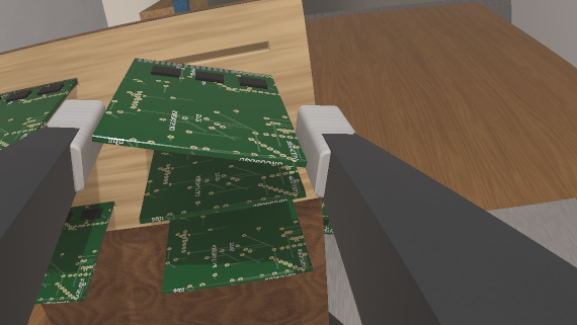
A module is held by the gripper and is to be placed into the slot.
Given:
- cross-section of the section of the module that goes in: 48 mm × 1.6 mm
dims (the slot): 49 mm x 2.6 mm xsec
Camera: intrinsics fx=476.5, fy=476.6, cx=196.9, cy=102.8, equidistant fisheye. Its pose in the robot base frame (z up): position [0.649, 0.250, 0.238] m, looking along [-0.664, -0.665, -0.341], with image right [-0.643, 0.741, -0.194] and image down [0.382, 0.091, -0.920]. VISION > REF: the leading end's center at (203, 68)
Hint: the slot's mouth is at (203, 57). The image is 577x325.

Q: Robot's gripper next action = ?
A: Roll the module 18.3 deg counterclockwise, as seen from its rear end. Then slide it straight in.

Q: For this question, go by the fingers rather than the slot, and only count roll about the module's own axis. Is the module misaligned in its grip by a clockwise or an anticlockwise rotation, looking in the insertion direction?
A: Clockwise

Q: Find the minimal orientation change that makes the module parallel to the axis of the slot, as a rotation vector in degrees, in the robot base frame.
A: [0, 0, 0]

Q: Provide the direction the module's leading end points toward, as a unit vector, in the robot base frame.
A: [-0.77, -0.64, 0.00]

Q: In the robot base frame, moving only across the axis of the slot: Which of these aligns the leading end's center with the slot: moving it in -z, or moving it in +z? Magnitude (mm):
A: 0.1 mm +z

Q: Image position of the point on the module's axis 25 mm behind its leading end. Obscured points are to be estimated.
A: (202, 91)

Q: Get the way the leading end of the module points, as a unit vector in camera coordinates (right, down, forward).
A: [0.02, -0.35, 0.94]

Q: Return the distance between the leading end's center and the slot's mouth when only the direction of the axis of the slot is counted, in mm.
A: 13.7

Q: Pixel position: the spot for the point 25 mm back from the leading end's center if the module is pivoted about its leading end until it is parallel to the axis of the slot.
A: (202, 92)

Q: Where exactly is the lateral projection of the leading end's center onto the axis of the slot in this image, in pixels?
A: (203, 68)
